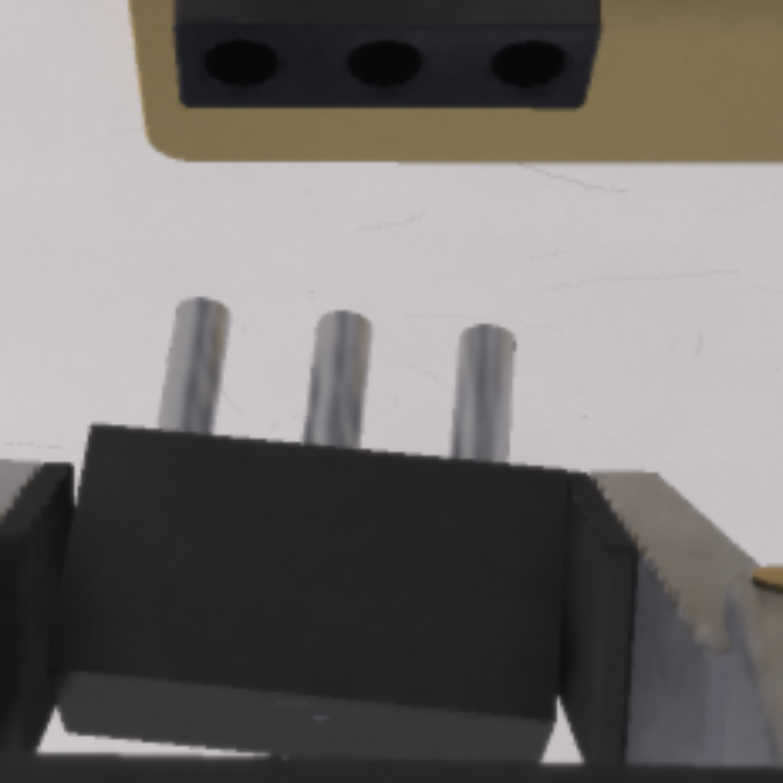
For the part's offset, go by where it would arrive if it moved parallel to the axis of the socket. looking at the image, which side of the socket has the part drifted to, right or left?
left

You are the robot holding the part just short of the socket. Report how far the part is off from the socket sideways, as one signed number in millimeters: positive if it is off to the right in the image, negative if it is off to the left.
-3.6 mm

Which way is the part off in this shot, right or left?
It's off to the left.

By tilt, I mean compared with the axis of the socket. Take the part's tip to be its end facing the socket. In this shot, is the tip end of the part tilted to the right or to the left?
It's tilted to the right.

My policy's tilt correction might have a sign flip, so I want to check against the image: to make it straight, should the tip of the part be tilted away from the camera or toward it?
The tip should be tilted toward the camera.

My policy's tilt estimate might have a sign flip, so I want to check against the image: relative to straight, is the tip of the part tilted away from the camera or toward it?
The tip is tilted away from the camera.

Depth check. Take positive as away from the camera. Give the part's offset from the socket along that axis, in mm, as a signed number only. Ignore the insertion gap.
+9.9

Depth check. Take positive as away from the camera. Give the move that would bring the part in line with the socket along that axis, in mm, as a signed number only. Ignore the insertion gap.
-9.9

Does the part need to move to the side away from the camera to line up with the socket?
No
